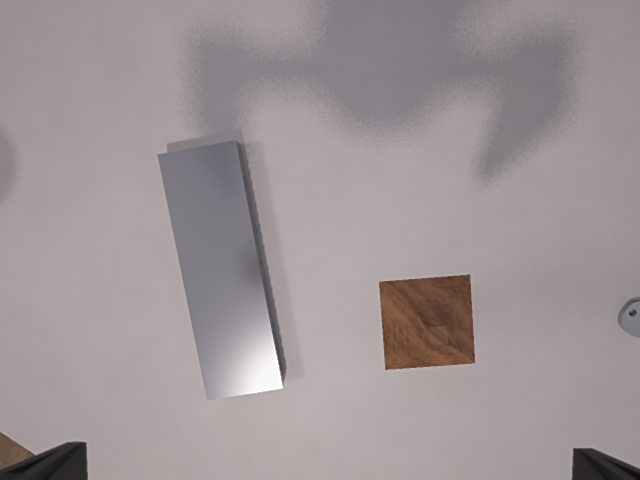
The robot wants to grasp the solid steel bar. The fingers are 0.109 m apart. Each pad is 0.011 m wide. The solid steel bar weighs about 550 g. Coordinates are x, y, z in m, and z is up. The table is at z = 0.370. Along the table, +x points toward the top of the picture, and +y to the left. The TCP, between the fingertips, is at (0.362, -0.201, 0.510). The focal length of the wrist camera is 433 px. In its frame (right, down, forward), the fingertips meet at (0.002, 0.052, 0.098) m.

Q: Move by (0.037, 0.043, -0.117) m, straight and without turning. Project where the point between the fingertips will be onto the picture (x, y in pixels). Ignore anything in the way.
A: (239, 251)

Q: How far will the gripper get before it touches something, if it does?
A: All the way
